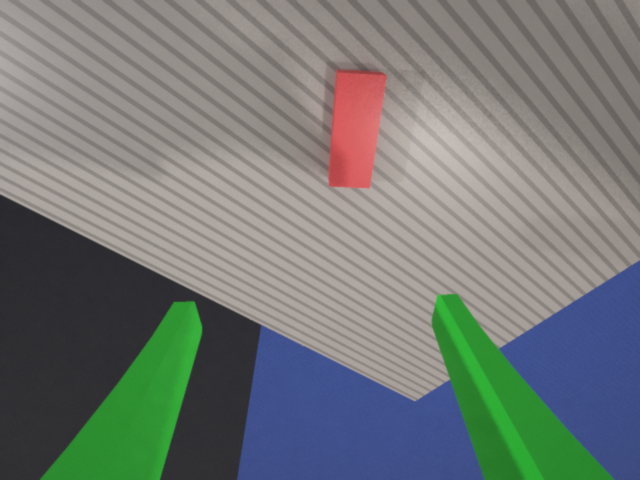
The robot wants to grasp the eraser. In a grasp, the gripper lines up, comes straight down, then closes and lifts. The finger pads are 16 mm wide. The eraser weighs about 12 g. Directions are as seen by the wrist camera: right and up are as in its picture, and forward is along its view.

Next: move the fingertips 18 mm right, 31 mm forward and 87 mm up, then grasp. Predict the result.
The fingers miss it, and close on air.

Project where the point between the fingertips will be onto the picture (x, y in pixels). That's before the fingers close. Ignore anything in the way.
(357, 105)

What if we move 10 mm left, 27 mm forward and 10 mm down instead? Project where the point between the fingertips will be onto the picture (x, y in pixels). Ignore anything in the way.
(293, 321)

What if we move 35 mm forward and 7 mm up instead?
(317, 280)
